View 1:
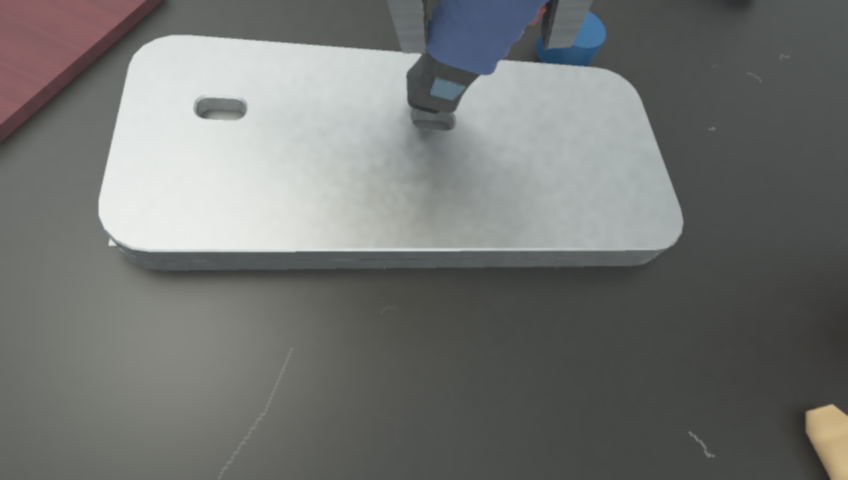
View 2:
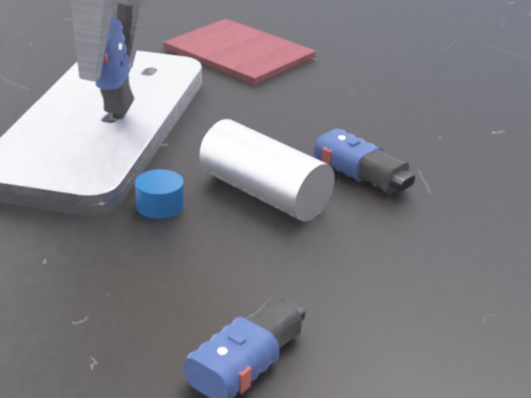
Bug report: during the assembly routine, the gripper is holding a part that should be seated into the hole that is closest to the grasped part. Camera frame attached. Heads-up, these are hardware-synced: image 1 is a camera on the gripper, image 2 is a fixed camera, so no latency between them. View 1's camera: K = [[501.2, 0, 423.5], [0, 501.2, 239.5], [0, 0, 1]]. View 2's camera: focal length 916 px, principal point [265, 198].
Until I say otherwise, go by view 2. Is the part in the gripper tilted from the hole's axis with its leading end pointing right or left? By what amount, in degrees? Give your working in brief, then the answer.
Leading end at [121, 112]
30 mm back along its center line: [108, 57]
If it were straight, that would be at [117, 49]
The difference has a component of 9.3 px left
At about 2.39 px/mm, that's 9.3 / 2.39 = 3.9 mm
Its top leans asin(3.9 / 30) = 7° that way, so its leading end points right
Answer: Right, 7°
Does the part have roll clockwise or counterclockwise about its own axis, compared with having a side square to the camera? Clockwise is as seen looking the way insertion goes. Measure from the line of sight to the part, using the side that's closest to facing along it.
Clockwise
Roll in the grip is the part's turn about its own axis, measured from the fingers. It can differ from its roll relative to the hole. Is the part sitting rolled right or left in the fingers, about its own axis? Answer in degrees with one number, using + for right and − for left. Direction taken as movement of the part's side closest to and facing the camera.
3
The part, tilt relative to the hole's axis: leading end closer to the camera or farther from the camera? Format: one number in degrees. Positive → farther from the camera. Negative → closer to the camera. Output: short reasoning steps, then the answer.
If it were straight, the part would be seen about 63° from end-on
It's seen about 52° from end-on
Its top leans 63 - 52 = 11° closer to the camera, so its leading end points farther from the camera
Answer: 11
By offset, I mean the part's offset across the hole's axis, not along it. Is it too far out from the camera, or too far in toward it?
Too far out from the camera, 1.0 mm.
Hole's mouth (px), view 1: [433, 118]
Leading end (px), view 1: [423, 103]
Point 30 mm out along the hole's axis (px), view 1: [462, 22]
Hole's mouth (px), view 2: [111, 116]
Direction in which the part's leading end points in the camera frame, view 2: [0.06, 0.71, 0.70]
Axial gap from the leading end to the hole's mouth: 1.3 mm
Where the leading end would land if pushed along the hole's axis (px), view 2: [121, 115]
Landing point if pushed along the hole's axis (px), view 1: [422, 106]
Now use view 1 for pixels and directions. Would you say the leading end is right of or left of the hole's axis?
Left
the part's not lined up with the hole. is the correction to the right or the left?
to the right
